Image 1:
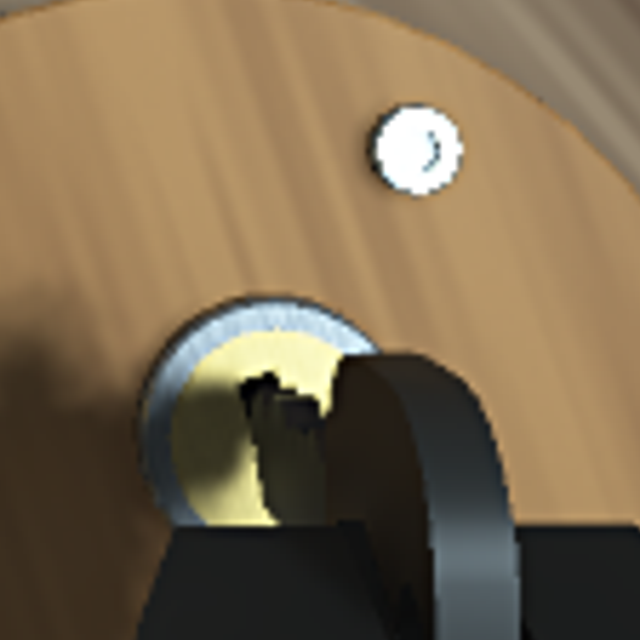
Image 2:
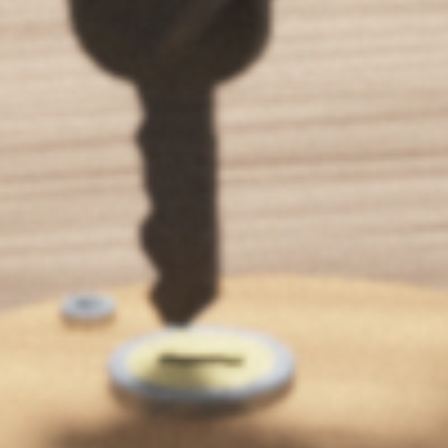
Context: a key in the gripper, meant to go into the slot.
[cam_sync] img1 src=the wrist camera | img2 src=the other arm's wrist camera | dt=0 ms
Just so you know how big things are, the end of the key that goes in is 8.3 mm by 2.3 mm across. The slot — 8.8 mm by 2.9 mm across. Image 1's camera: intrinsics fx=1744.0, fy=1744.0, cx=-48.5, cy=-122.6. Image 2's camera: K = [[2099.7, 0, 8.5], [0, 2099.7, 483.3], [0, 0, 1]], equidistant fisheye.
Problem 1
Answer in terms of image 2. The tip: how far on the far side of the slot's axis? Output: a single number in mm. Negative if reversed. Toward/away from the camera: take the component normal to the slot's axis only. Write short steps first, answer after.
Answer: Image 2: tip at (178, 325), slot at (200, 359)
Image 1: tip at (270, 425), slot at (277, 439)
Let g be the gap along the axis, d the offset away from image 2's camera, and s the offset to the right in image 2
s ≈ -2.0 mm
In image 2 it looks 3.3 mm out along the axis: 0.93 g + 0.37 d = 3.3
In image 1 it looks 0.2 mm across the axis (right is positive): 0.98 d - 0.19 s = 0.2
Solving: g = 3.6 mm, d = -0.2 mm
=> -0.2
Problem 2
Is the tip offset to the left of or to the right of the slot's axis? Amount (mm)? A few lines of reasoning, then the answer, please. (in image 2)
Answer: Tip at (178, 325), slot at (200, 359)
Gap along the axis ≈ 3.6 mm
Pushed straight in, it lands at (179, 361)
Its miss has a component of 20.9 px left
Scale that way ≈ 10.4 px/mm
Offset = 20.9 / 10.4 = 2.0 mm
=> 2.0 mm left
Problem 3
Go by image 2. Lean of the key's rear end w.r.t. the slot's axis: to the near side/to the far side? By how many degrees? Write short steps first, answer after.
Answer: If it were straight, the key would be seen about 69° from end-on
It's seen about 69° from end-on
Its rear end leans 69 - 69 = 0°
=> 0°
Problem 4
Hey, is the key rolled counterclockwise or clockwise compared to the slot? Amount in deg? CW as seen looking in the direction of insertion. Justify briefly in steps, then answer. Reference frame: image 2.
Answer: Across its tip, its midline runs from (167, 323) to (190, 327)
Matched to the slot, that would run from (166, 325) to (191, 326)
So it's rolled about 18° clockwise
=> 18° clockwise
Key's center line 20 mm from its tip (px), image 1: (342, 509)
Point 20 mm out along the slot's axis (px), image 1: (348, 522)
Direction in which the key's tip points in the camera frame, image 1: [-0.01, 0.09, 1.00]
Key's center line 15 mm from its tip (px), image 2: (174, 175)
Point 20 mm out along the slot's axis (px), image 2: (195, 160)
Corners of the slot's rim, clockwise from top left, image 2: (158, 352), (248, 356), (243, 367), (152, 363)
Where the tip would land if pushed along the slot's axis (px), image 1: (260, 413)
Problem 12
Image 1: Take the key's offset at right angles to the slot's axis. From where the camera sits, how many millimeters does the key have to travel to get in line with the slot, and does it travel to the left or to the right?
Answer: 1.1 mm, to the right
